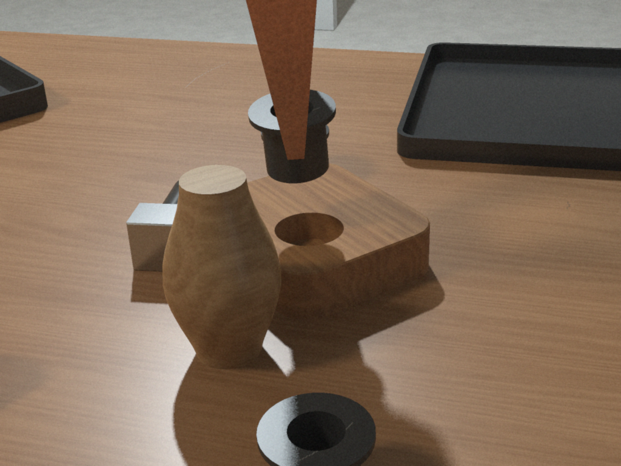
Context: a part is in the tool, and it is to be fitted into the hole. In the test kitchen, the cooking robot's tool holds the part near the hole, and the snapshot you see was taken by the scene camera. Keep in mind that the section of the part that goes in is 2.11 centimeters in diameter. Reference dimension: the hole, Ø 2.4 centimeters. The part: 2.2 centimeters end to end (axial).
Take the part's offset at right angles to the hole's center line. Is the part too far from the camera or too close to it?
Too far from the camera, by 4 mm.
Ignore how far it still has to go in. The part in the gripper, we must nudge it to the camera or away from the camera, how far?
To the camera, 4 mm.
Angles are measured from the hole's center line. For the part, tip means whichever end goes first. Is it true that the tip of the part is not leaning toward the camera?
Yes
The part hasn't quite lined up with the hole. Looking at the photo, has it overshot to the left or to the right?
It has overshot to the left.
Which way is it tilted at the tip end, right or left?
right
